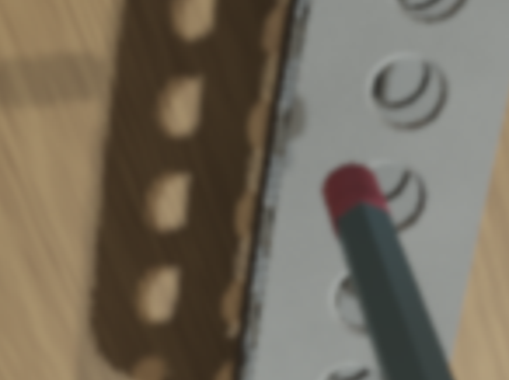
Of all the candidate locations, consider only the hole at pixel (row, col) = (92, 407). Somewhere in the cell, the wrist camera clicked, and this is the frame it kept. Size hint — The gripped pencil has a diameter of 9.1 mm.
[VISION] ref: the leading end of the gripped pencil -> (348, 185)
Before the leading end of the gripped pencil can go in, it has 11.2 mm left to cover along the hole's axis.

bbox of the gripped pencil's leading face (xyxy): [326, 165, 370, 204]
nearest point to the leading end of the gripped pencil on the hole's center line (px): (415, 103)
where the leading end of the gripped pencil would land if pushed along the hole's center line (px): (343, 169)
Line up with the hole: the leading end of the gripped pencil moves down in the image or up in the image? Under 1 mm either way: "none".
up
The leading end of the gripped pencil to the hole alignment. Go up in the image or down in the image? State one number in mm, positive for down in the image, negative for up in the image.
-13
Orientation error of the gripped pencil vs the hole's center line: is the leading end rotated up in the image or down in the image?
up
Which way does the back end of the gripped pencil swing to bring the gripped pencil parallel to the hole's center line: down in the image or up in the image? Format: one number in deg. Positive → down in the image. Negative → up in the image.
-14
